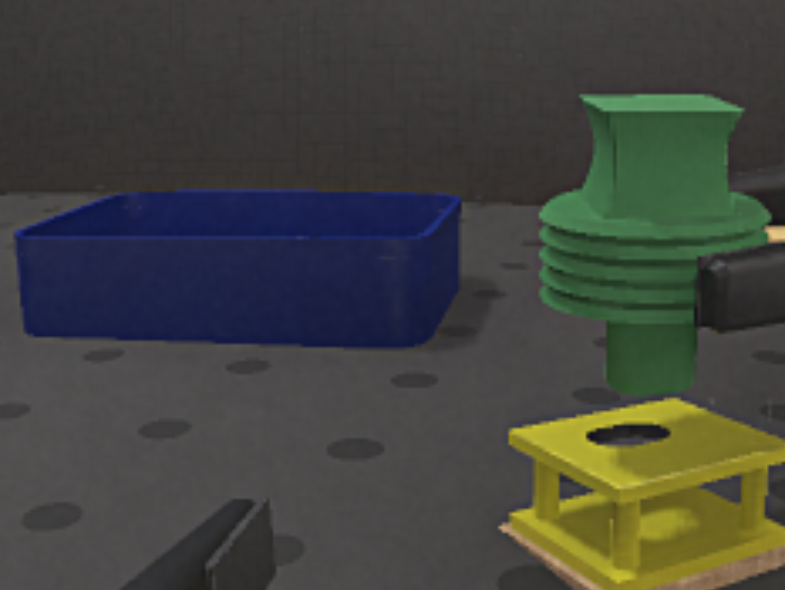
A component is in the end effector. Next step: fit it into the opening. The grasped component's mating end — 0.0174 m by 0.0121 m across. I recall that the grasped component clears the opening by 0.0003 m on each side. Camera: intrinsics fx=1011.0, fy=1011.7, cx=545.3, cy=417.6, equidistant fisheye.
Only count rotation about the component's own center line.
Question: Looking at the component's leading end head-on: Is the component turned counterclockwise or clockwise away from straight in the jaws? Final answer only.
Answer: Counterclockwise
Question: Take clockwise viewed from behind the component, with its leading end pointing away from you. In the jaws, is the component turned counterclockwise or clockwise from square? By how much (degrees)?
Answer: Clockwise, 21.4°
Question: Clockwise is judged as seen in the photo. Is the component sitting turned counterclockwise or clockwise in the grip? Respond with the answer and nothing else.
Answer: Clockwise
